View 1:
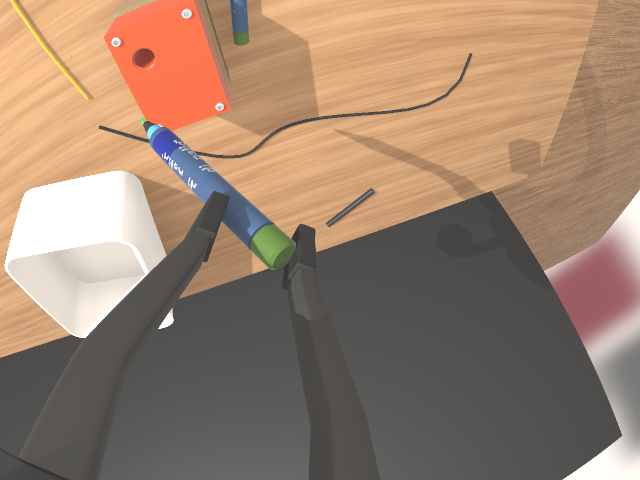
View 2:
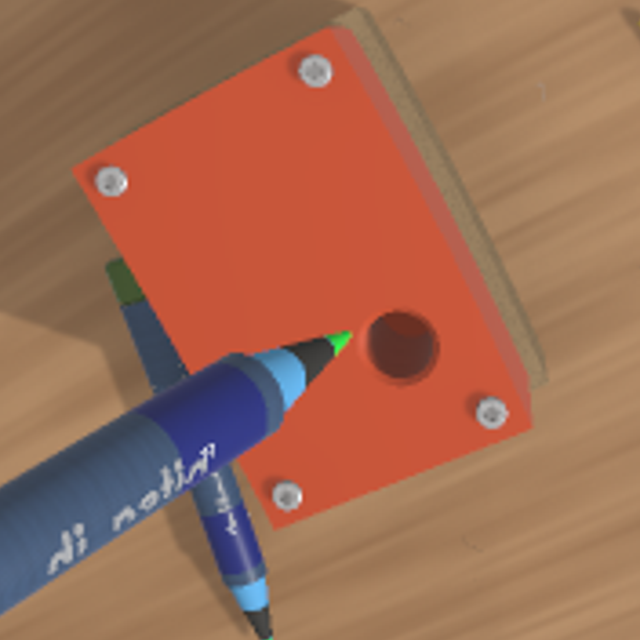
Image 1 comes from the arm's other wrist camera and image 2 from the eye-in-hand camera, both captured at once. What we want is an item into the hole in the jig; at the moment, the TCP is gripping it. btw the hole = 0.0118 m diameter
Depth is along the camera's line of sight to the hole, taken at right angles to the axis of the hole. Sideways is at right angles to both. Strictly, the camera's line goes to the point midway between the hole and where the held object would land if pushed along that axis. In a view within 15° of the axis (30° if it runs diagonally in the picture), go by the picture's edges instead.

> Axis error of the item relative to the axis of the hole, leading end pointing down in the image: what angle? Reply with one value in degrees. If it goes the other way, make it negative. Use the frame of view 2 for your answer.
-11

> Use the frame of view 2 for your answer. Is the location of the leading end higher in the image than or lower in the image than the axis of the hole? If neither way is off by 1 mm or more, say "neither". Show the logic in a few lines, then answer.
Leading end at (347, 334), hole at (398, 346)
Gap along the axis ≈ 42.7 mm
Pushed straight in, it lands at (375, 275)
Its miss has a component of 67.2 px up in the image
Scale that way ≈ 5.74 px/mm
Offset = 67.2 / 5.74 = 11.7 mm
Answer: higher

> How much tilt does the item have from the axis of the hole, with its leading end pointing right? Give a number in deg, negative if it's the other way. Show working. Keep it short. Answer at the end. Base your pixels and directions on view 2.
Leading end at (347, 334)
50 mm back along its center line: (89, 493)
If it were straight, that would be at (288, 457)
The difference has a component of 209.2 px left
At about 9.72 px/mm, that's 209.2 / 9.72 = 21.5 mm
Its back end leans asin(21.5 / 50) = 25° that way, so its leading end points right
Answer: 25
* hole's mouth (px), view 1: (144, 59)
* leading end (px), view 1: (141, 119)
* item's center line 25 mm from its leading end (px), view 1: (163, 141)
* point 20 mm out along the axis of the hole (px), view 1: (140, 75)
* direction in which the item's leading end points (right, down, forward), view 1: [-0.71, -0.60, 0.38]
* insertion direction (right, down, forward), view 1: [-0.29, -0.79, 0.54]
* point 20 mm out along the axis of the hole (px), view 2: (389, 378)
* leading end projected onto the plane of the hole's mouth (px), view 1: (149, 78)

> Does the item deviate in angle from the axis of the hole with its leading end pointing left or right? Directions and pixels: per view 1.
left

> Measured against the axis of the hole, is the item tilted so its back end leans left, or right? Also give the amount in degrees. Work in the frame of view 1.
25° right
